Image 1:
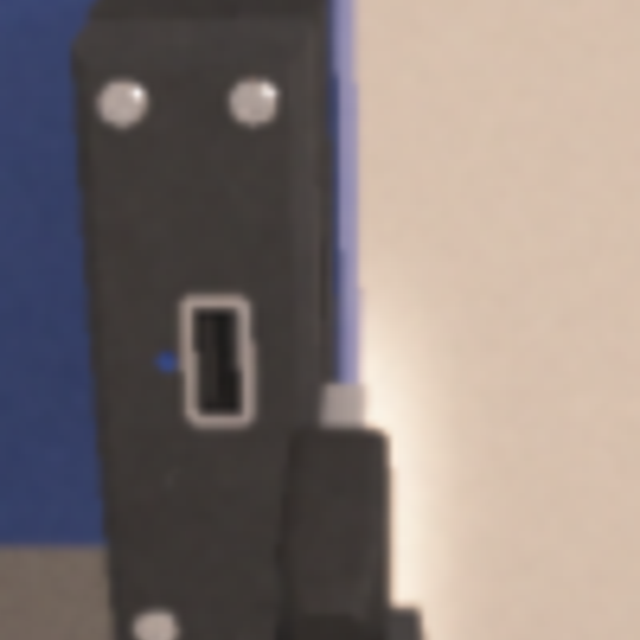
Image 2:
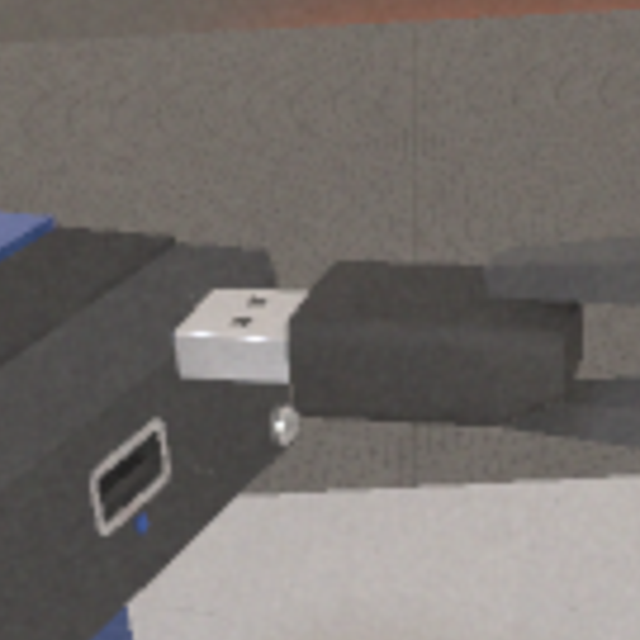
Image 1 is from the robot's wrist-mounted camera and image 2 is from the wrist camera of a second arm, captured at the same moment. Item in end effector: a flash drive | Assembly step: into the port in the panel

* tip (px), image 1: (347, 432)
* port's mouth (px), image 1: (217, 361)
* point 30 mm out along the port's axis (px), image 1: (183, 490)
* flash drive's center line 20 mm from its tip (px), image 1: (338, 549)
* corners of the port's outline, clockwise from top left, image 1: (191, 306), (239, 306), (243, 415), (197, 415)
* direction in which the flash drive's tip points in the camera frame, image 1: [0.00, -0.47, 0.88]
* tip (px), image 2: (196, 331)
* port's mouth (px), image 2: (131, 476)
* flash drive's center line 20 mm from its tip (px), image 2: (396, 340)
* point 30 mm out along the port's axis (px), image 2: (406, 513)
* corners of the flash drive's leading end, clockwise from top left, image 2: (213, 286), (219, 331), (178, 378), (171, 332)
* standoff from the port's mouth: 7.0 mm
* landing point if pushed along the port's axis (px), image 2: (133, 325)
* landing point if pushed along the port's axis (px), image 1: (350, 404)
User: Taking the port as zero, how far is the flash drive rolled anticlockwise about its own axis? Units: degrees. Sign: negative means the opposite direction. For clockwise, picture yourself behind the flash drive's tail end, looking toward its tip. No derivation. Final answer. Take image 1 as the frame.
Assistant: 0
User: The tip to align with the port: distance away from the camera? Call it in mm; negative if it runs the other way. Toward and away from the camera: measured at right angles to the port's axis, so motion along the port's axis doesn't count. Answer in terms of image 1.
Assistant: -2.1
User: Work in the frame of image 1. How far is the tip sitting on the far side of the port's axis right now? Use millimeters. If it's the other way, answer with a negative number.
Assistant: 2.1
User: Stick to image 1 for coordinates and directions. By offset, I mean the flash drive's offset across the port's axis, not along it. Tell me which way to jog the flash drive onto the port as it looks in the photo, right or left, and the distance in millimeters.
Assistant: Left, 14.6 millimeters
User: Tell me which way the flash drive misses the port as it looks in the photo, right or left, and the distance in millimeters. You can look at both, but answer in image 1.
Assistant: Right, 14.6 millimeters
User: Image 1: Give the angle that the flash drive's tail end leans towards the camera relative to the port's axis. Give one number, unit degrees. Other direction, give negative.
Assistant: -8
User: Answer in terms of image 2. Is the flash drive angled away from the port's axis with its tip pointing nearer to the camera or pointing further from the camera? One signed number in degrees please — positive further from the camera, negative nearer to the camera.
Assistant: -7
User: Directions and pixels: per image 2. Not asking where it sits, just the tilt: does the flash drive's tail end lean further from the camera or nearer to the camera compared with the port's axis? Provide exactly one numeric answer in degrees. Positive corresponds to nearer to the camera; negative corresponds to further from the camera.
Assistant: -7
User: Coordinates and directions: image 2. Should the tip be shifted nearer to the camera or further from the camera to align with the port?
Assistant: further
